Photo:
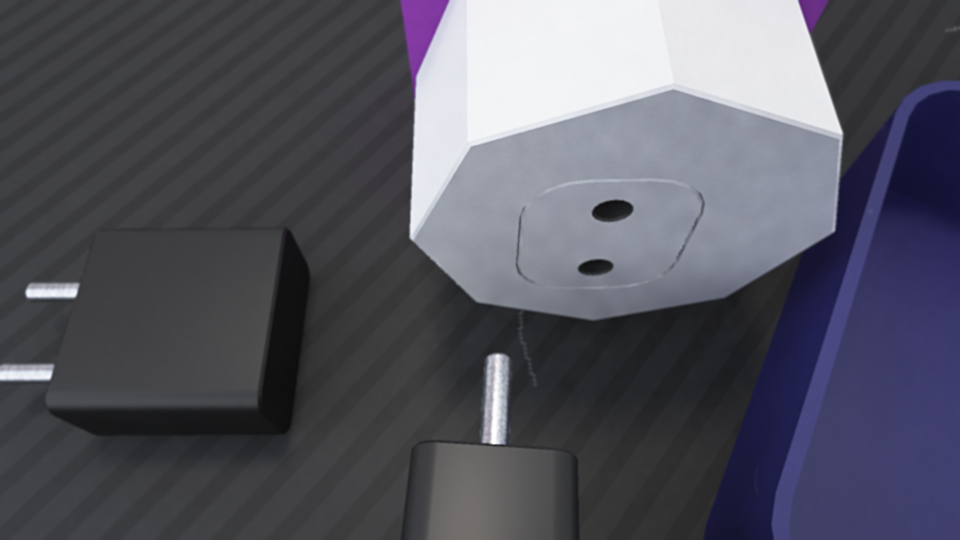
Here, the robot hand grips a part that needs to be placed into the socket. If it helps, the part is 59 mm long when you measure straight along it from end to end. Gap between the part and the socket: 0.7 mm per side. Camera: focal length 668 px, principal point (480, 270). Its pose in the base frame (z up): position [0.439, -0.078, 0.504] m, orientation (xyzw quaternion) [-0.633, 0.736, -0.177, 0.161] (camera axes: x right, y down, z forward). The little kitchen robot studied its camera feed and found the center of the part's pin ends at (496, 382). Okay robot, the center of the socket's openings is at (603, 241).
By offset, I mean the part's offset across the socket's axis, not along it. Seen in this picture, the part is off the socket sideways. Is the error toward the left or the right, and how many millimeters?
Toward the left, 20 mm
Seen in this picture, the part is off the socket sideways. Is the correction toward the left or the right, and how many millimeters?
Toward the right, 20 mm
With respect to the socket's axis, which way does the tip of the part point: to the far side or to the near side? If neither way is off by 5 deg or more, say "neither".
far side
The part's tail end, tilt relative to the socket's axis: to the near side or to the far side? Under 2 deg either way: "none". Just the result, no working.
near side
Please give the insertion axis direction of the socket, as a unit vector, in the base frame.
[0.99, -0.13, 0.00]
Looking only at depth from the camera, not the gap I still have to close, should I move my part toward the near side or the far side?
Toward the near side.
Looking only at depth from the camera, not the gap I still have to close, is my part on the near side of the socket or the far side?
It's on the far side.
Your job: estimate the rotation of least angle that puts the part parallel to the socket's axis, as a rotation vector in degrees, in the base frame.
[-1, -6, 4]
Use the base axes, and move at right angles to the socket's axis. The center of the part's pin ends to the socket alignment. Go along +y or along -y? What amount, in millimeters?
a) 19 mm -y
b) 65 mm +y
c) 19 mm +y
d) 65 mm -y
a
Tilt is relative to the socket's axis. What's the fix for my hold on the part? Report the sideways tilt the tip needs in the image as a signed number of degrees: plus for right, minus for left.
-4°
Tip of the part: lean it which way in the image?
Left
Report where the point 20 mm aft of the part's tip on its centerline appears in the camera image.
(490, 500)
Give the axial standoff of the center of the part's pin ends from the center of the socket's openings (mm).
20 mm
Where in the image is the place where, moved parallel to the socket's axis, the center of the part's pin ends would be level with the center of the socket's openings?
(493, 277)
